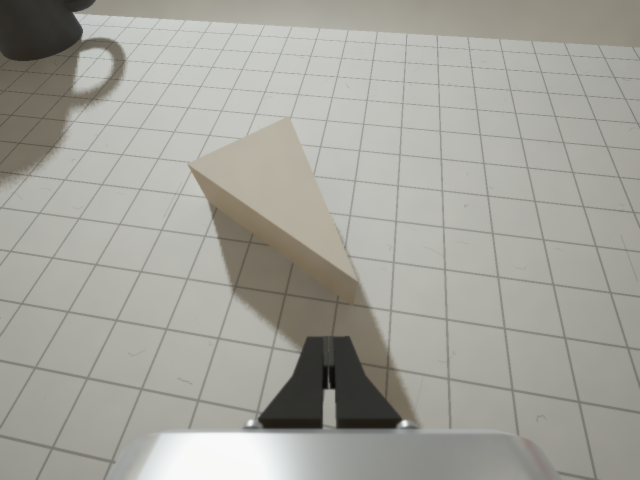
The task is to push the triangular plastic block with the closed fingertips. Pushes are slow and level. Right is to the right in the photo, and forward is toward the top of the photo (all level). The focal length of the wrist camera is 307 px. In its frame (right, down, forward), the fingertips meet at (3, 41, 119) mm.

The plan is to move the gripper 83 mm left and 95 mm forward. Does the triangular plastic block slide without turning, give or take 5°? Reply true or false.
true

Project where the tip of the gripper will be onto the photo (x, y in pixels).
(174, 167)

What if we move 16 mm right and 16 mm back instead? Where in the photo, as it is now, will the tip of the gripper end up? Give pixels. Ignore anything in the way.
(374, 393)
